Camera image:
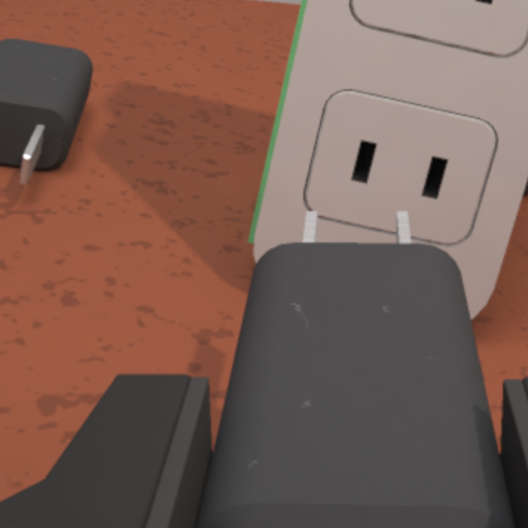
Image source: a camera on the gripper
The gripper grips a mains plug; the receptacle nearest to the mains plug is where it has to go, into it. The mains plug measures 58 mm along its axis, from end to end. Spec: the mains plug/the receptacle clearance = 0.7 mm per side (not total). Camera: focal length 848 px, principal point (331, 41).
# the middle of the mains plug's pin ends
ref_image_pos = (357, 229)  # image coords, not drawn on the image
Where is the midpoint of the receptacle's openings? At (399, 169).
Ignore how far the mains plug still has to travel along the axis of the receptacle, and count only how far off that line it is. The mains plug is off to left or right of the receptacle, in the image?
Left
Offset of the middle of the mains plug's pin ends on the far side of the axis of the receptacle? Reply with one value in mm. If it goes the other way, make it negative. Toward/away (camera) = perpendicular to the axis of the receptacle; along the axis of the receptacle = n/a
-2.9
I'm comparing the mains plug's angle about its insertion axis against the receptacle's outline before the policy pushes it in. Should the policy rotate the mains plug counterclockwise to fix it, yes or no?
No.
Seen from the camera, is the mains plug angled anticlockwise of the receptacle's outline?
Yes
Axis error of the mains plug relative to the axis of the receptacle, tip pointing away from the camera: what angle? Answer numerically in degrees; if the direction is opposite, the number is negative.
-3
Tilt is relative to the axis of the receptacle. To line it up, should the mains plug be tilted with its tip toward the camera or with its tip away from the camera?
Tilt it 3° with its tip away from the camera.
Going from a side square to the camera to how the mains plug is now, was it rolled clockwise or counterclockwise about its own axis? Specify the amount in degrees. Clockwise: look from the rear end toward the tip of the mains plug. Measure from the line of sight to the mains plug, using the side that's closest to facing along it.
0°
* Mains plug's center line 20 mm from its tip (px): (356, 312)
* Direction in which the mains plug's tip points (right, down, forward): [0.03, -0.28, 0.96]
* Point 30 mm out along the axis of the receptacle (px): (410, 252)
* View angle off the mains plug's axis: 29°
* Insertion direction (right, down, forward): [0.03, -0.24, 0.97]
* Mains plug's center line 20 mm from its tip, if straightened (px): (357, 305)
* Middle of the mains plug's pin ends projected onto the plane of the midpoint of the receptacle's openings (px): (356, 157)
